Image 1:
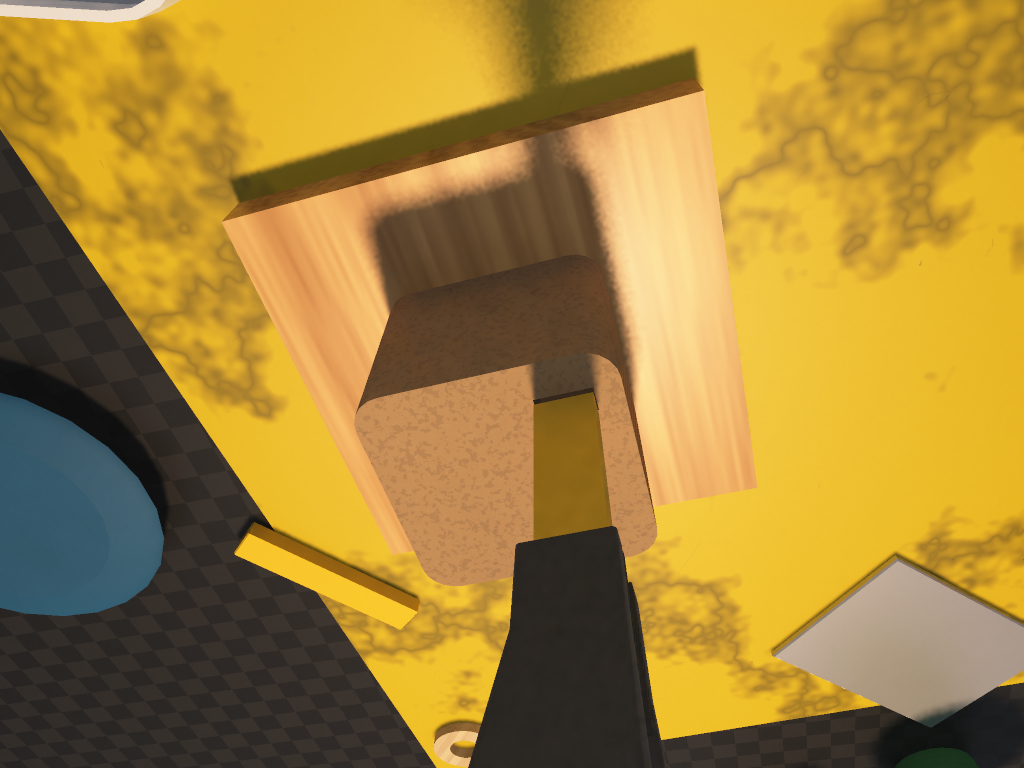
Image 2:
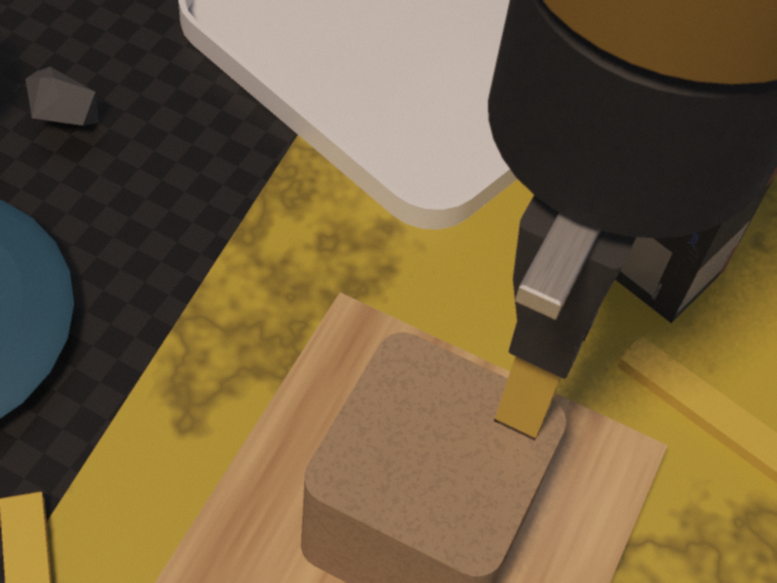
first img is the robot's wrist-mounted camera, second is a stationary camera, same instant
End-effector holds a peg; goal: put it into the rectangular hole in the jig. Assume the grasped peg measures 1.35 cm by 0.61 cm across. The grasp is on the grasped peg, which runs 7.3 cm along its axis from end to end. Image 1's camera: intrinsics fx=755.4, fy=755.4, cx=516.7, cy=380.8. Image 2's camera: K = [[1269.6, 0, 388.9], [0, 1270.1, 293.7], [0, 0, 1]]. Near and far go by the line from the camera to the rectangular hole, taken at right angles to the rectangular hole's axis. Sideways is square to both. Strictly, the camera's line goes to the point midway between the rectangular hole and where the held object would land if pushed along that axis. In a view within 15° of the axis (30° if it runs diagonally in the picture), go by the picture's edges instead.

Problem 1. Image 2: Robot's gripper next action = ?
It's lined up and straight, so slide it straight in.

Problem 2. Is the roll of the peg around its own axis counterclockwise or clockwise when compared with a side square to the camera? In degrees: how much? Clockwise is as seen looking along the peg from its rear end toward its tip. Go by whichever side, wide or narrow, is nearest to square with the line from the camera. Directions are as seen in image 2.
clockwise, 6°
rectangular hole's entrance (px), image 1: (566, 405)
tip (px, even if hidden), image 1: (566, 407)
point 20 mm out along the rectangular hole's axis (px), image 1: (569, 461)
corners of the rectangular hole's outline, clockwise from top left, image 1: (532, 400), (593, 387), (599, 409), (539, 422)
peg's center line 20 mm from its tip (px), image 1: (569, 465)
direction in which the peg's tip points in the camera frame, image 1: [0.02, -0.55, 0.83]
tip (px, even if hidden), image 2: (518, 421)
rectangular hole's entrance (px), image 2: (518, 422)
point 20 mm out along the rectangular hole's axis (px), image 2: (529, 391)
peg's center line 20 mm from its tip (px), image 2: (530, 389)
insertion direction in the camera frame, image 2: [-0.08, 0.54, 0.84]
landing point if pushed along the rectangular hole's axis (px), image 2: (518, 422)
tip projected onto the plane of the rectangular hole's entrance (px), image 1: (566, 405)

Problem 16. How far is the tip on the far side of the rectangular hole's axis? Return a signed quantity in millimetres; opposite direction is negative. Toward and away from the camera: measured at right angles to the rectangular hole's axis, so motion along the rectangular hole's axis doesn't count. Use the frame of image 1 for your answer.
0.0

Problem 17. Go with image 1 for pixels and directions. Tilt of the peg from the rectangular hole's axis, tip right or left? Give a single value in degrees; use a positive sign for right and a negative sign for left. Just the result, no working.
0
